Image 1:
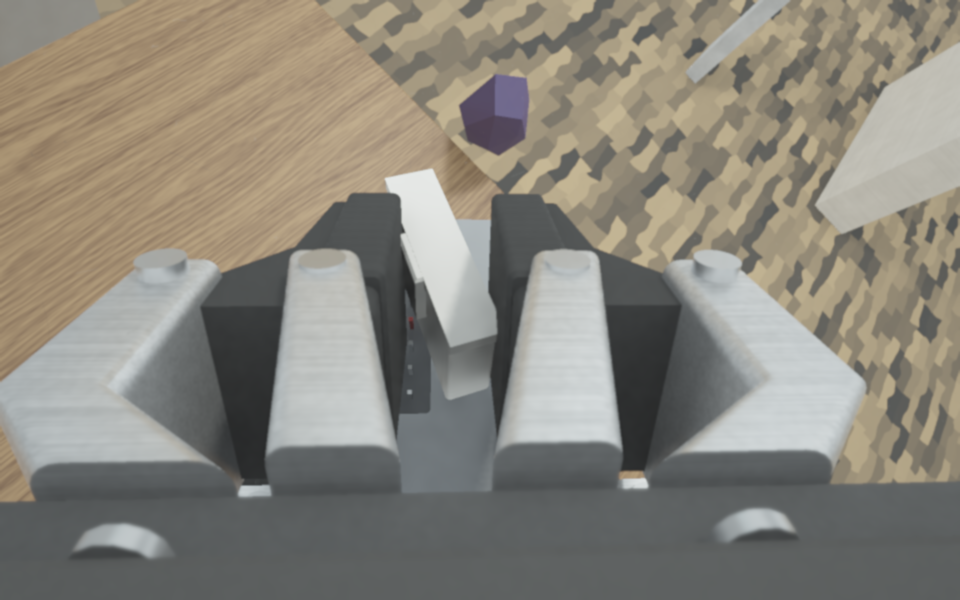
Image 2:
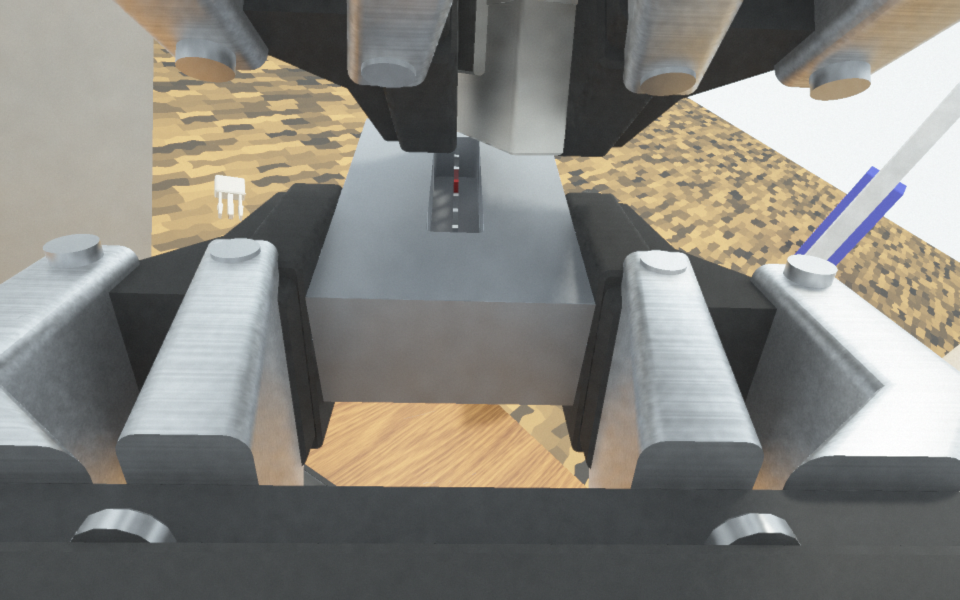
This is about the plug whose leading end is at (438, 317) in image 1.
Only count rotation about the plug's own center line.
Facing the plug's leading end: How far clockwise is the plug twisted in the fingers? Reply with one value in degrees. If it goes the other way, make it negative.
18.4
